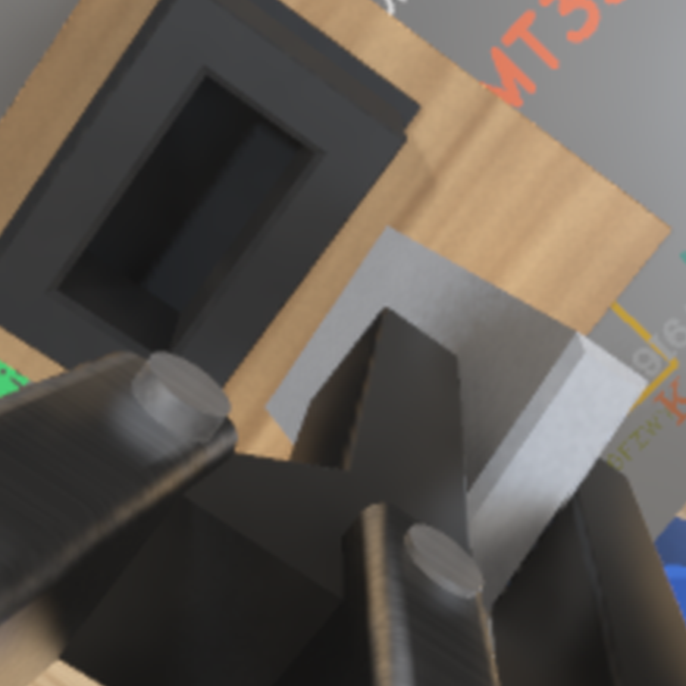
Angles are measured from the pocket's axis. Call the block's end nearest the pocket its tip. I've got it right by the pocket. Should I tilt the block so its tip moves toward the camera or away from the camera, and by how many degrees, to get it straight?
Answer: Tip toward the camera, 6°

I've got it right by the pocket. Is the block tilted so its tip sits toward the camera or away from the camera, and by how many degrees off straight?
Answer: Tip away from the camera, 6°

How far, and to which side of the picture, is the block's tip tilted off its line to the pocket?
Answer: 14° to the left

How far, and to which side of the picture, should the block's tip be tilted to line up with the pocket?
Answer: 14° to the right

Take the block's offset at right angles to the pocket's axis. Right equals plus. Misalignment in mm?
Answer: 19.1 mm

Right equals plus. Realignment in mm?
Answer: -19.1 mm

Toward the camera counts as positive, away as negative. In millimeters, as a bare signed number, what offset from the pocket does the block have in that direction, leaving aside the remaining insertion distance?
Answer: -5.5

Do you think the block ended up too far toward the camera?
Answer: No

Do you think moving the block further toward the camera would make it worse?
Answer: No
